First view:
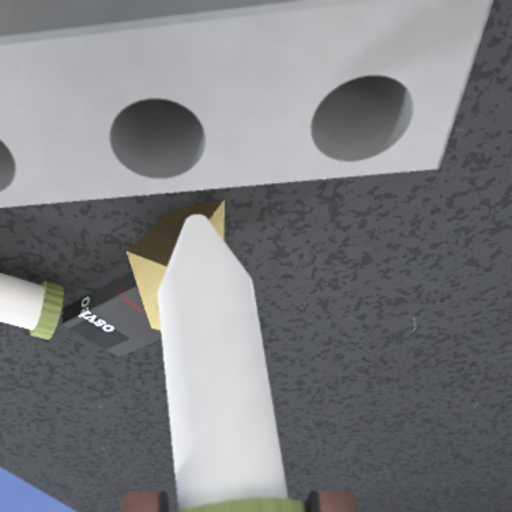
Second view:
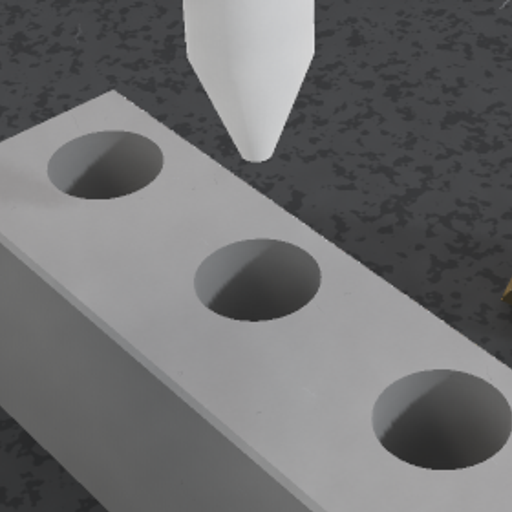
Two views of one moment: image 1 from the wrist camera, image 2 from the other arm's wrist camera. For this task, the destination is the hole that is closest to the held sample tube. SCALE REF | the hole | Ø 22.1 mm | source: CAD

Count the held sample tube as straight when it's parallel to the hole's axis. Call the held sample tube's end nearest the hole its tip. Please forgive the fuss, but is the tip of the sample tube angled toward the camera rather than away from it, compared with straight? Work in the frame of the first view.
Yes
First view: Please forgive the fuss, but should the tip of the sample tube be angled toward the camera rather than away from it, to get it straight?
No
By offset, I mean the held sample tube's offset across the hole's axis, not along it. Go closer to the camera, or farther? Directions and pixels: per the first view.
Closer.
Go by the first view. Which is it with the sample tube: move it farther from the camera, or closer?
Move it closer to the camera, 7 mm.
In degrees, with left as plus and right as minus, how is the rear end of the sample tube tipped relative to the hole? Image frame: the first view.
-6°
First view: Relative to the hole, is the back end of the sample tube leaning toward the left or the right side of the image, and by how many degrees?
Toward the right side, 6 degrees
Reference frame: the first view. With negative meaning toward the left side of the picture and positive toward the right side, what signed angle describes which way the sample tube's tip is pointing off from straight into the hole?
-6°
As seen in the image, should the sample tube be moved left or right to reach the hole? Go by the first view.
Left
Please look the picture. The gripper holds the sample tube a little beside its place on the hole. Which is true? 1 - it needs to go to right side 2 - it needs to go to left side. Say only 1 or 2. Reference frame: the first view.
2
